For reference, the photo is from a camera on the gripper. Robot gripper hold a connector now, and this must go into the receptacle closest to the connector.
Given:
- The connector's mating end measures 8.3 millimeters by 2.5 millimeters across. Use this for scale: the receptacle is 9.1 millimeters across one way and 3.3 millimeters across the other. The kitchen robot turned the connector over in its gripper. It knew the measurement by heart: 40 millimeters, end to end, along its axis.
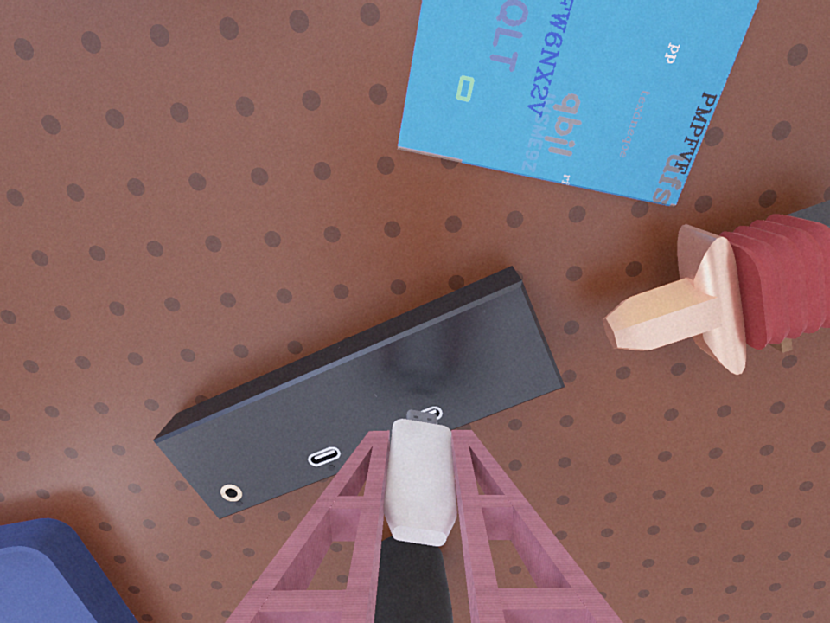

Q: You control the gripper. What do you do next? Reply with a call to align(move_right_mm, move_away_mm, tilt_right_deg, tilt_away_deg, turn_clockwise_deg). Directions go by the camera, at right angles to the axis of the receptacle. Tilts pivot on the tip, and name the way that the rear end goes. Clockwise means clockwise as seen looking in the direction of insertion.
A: align(0.9, 4.6, 1, 0, -36)
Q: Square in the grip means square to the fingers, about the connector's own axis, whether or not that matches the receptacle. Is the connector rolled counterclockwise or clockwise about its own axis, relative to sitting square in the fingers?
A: clockwise
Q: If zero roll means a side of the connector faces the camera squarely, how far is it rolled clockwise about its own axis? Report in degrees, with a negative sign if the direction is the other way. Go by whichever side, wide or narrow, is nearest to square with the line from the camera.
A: 10
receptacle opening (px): (425, 416)
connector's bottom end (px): (422, 414)
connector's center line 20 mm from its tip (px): (420, 464)
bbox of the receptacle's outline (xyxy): [410, 408, 439, 424]
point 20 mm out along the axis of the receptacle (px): (425, 463)
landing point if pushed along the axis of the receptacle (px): (422, 403)
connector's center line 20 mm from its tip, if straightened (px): (422, 464)
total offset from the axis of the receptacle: 4.7 mm
